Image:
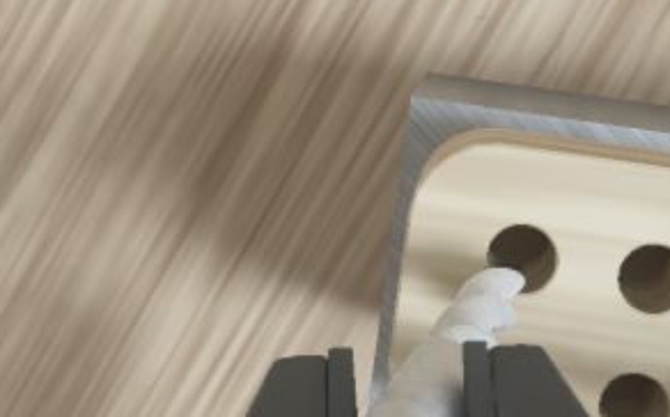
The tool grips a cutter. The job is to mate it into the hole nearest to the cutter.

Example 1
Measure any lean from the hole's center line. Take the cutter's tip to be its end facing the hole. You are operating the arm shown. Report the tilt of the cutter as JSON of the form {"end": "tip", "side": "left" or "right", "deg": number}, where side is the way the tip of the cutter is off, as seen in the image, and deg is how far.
{"end": "tip", "side": "right", "deg": 6}
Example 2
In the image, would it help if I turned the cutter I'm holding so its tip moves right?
No
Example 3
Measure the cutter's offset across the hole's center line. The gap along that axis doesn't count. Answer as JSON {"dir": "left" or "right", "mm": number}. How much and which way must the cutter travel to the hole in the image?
{"dir": "right", "mm": 3}
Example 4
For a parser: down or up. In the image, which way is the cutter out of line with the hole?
down
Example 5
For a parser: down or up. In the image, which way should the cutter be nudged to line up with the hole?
up
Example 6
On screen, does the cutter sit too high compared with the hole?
No
